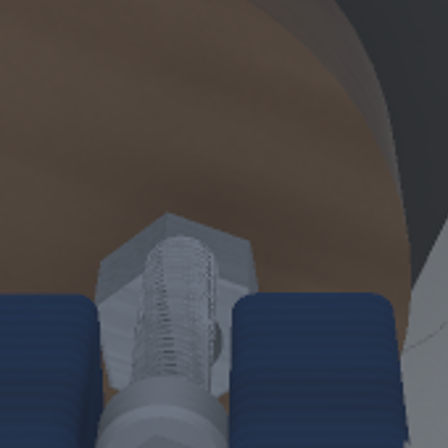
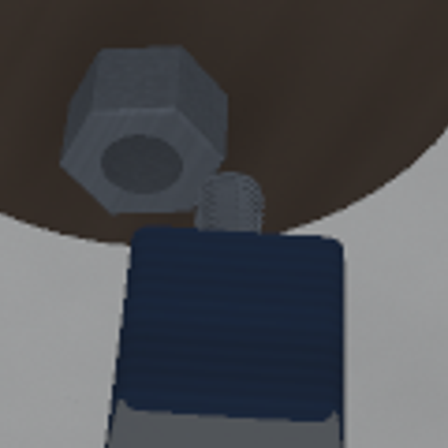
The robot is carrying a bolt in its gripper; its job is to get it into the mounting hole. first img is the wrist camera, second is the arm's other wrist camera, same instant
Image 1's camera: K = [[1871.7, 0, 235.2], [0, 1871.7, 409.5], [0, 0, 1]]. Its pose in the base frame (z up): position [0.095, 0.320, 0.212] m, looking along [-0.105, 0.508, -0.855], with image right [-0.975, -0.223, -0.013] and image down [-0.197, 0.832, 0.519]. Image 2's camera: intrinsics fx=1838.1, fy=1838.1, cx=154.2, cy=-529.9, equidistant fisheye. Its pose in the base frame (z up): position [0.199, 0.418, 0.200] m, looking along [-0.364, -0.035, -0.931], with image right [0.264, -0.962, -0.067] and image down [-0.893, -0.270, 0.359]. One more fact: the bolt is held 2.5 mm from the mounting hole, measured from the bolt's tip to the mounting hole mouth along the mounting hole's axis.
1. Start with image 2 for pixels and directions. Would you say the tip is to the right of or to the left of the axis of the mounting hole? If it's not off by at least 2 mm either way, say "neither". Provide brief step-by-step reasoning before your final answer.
Tip at (230, 193), mounting hole at (141, 164)
Gap along the axis ≈ 2.5 mm
Pushed straight in, it lands at (231, 175)
Its miss has a component of 89.8 px to the right
Scale that way ≈ 10.94 px/mm
Offset = 89.8 / 10.94 = 8.2 mm
Answer: Right
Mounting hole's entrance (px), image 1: (178, 340)
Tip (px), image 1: (181, 267)
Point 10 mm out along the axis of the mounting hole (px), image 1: (173, 401)
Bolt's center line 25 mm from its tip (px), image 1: (166, 429)
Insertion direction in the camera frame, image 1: [0.01, -0.52, 0.85]
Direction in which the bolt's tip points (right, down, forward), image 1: [0.02, -0.52, 0.86]
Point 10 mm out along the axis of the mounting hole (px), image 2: (133, 240)
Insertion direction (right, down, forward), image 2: [0.07, -0.36, 0.93]
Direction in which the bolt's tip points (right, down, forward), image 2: [0.06, -0.35, 0.93]
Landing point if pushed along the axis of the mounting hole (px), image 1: (182, 253)
